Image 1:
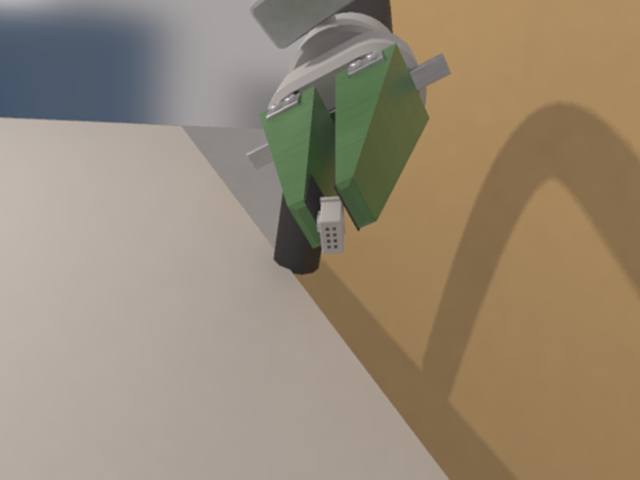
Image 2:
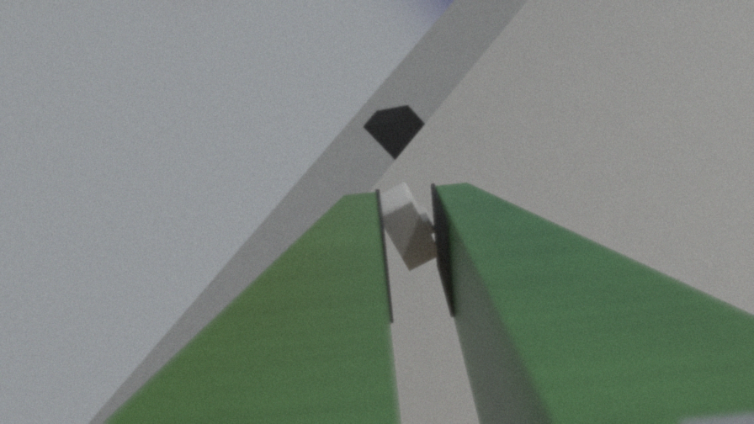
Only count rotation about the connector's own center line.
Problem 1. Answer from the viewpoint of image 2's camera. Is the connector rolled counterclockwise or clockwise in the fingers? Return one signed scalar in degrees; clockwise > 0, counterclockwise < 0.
-23
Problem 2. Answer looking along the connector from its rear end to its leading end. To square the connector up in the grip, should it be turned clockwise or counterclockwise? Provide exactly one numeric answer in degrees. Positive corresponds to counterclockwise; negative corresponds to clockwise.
-23
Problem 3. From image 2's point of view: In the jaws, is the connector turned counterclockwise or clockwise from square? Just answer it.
counterclockwise
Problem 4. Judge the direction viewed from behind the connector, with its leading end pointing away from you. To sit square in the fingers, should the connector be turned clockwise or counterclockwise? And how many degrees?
clockwise, 23°
